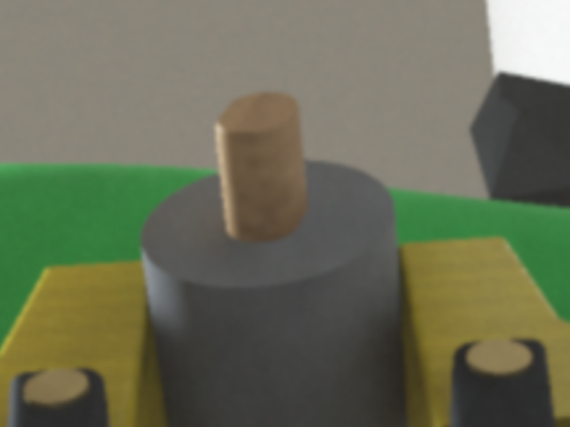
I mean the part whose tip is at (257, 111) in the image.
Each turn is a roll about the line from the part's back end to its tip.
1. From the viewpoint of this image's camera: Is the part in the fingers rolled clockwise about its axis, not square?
yes
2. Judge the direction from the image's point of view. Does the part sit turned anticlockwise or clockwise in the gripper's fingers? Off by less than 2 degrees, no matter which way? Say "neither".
clockwise
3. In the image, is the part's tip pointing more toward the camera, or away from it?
toward
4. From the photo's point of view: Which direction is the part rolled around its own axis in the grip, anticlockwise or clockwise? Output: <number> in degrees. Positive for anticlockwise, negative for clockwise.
-15.7
